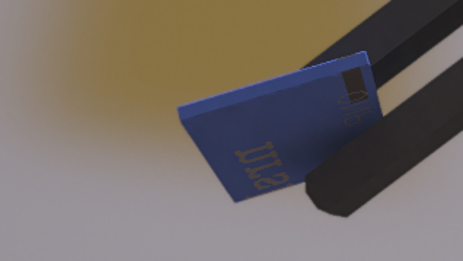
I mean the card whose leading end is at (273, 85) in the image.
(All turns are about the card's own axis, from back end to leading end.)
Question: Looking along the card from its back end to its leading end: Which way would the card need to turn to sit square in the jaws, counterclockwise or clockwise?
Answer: Clockwise

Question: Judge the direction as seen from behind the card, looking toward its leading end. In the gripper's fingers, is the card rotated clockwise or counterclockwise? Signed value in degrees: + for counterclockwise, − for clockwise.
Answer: 19
